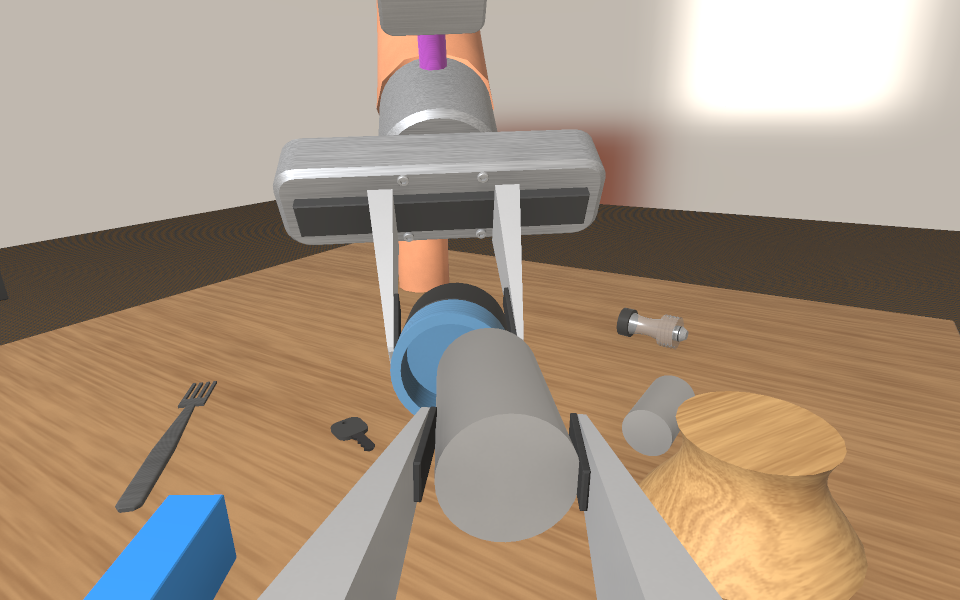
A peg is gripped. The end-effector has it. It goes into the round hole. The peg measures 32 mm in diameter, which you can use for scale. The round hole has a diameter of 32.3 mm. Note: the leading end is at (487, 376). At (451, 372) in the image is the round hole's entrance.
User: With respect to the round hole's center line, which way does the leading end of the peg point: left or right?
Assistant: Left
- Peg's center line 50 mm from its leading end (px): (505, 465)
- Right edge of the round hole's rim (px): (502, 375)
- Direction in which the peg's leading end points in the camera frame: [-0.07, -0.27, 0.96]
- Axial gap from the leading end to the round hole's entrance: 2.0 mm
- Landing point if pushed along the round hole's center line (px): (487, 373)
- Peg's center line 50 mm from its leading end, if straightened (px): (489, 465)
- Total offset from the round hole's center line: 11.5 mm
